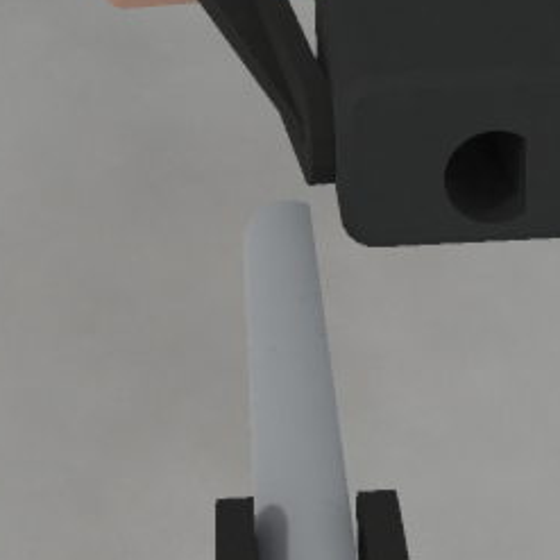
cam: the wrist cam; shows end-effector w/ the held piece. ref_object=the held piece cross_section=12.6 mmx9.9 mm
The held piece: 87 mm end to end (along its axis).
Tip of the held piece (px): [288, 241]
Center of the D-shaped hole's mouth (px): [494, 177]
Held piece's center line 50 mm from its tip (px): [309, 449]
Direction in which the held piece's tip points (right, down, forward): [-0.03, -0.32, 0.95]
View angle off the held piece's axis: 26.8 degrees
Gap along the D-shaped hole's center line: 0 mm
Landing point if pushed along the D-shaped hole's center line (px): [288, 241]

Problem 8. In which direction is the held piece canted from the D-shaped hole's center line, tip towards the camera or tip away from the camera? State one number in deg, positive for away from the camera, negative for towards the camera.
0.0

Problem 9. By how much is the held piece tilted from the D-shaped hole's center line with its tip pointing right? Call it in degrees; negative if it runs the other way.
0.0

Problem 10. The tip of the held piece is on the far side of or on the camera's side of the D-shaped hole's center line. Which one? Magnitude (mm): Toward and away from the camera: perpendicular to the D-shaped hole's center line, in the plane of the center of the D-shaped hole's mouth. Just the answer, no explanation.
Far side, 2 mm
